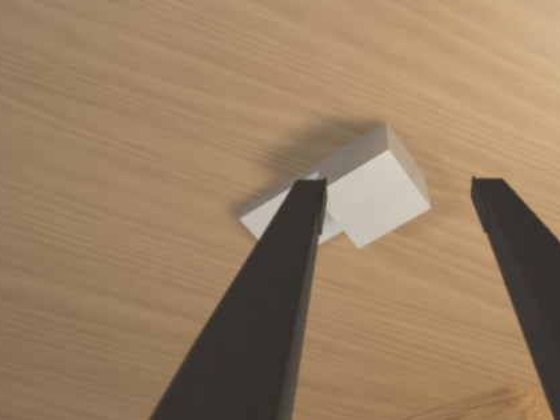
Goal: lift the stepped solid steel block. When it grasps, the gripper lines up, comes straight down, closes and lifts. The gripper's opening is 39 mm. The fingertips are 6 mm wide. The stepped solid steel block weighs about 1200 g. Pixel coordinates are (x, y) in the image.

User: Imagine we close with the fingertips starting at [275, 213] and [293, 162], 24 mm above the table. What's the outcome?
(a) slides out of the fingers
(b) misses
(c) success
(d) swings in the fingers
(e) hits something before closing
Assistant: b
